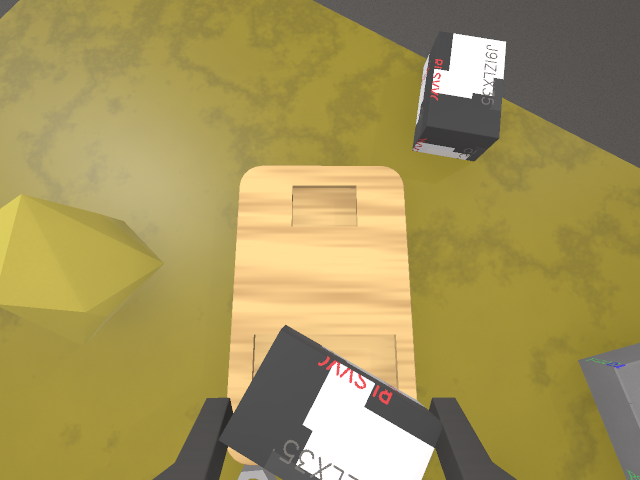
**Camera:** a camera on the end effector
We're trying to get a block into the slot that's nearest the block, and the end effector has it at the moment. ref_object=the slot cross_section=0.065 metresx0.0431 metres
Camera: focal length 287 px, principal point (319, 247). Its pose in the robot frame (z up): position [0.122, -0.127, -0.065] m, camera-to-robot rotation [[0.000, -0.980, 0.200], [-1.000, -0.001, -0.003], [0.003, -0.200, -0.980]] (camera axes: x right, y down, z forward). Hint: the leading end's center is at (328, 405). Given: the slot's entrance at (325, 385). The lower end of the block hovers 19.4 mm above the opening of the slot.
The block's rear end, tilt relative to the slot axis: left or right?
Right
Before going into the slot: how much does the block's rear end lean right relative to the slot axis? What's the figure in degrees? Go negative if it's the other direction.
2.7
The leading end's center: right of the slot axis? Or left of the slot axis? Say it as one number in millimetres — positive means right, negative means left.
0.7
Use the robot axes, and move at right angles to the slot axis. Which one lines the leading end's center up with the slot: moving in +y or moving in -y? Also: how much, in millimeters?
+y, 0.7 mm
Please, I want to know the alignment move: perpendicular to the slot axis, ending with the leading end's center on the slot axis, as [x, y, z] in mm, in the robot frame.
[2.2, 0.7, 0.0]
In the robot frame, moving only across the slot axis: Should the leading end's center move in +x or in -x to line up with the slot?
+x
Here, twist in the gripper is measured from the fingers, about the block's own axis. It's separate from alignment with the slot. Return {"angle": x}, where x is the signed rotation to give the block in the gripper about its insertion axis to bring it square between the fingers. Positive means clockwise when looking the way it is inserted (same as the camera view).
{"angle": -29.0}
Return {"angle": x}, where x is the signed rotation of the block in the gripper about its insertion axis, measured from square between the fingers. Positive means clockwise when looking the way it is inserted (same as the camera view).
{"angle": 29.0}
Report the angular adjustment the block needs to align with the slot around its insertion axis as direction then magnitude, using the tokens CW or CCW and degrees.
CCW 29.0
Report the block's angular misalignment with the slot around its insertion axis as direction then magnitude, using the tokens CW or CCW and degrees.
CW 29.0
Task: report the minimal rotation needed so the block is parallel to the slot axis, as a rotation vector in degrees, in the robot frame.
[-3, 0, 0]
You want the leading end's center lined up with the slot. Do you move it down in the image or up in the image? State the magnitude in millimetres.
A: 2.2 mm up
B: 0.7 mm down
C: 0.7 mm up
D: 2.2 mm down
A
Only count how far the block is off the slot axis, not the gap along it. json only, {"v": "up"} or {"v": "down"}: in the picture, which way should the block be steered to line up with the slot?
{"v": "up"}
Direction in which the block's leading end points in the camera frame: [-0.05, 0.20, 0.98]
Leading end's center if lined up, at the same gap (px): (326, 399)
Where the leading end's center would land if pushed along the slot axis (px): (326, 390)
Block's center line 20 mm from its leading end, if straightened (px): (330, 427)
